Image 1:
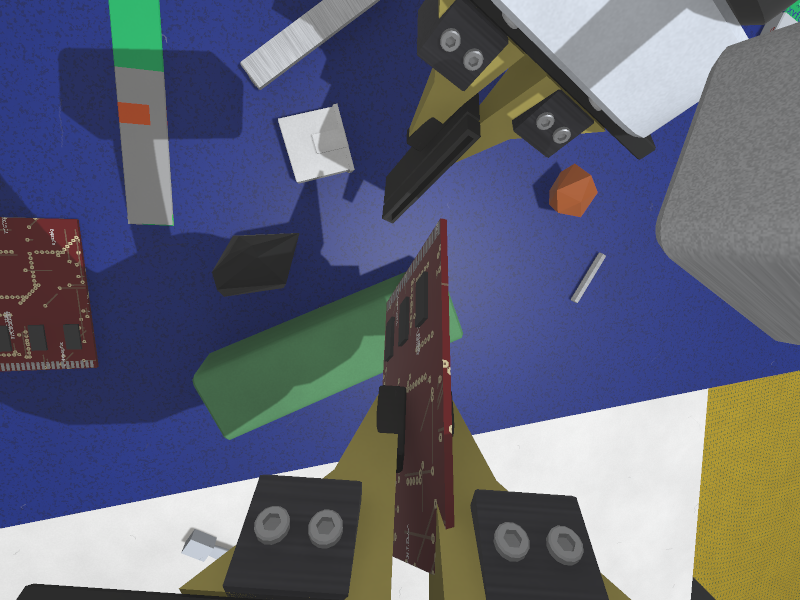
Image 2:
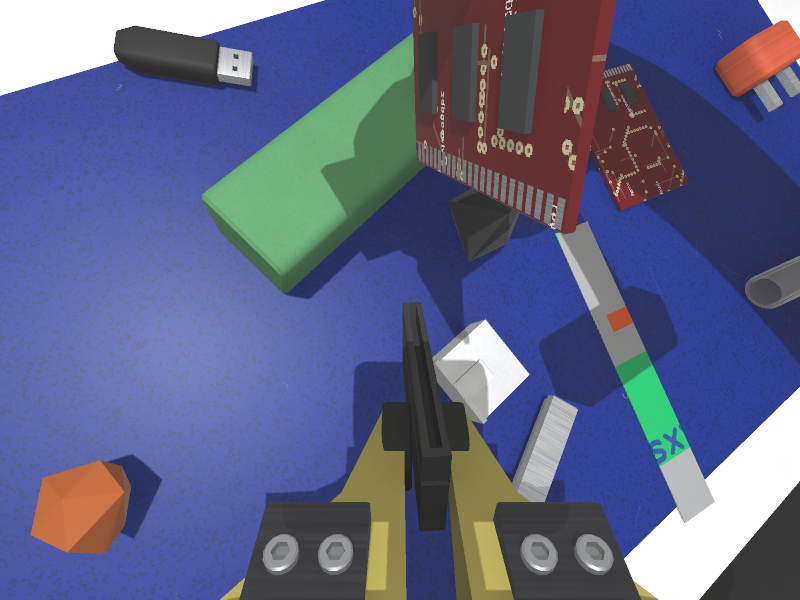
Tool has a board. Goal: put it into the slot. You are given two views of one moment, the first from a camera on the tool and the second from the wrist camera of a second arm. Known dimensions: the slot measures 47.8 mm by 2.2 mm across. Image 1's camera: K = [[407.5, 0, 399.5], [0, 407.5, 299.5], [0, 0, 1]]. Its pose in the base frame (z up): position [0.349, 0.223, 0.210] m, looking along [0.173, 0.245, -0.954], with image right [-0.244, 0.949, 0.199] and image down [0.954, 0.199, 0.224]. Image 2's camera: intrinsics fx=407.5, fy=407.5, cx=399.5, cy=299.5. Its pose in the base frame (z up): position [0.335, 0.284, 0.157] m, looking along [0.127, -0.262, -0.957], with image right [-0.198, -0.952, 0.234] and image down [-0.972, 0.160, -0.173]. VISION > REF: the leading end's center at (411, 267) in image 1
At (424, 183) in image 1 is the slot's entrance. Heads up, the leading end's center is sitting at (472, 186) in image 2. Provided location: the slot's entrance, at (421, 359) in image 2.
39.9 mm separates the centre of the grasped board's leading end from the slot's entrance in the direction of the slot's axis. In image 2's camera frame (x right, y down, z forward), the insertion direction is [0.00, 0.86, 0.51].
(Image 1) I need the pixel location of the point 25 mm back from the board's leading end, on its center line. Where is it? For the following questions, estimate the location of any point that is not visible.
(409, 352)

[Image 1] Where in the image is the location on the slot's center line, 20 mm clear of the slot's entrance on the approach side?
(423, 230)

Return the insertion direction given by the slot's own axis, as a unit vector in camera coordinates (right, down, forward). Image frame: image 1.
[0.06, -0.88, 0.48]

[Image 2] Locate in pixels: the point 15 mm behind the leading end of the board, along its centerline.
(477, 82)

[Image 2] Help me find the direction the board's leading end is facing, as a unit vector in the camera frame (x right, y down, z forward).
[0.05, 0.86, 0.50]

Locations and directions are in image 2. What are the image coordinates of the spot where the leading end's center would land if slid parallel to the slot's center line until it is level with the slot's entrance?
(456, 374)

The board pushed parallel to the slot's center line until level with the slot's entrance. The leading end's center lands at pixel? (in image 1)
(417, 165)

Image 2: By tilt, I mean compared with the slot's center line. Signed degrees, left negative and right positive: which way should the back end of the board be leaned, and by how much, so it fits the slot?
+3°

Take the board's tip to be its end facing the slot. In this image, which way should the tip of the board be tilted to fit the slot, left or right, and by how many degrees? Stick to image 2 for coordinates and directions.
Left, 3 degrees

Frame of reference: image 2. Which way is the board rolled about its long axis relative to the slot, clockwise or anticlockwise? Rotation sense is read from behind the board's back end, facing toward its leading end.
anticlockwise

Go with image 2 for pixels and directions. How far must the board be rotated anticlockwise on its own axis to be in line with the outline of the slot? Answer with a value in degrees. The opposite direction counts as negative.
-15

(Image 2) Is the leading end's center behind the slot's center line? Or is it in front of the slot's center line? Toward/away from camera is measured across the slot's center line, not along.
in front

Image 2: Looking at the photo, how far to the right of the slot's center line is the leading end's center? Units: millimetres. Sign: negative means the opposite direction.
8

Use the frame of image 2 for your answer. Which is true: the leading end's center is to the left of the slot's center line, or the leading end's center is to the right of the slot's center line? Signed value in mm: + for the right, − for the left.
8

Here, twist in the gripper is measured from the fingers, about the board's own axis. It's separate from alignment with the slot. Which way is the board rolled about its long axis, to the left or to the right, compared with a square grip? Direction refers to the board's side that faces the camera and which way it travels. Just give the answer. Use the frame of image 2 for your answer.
left

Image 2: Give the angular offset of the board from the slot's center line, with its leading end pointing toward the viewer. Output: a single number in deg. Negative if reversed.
0
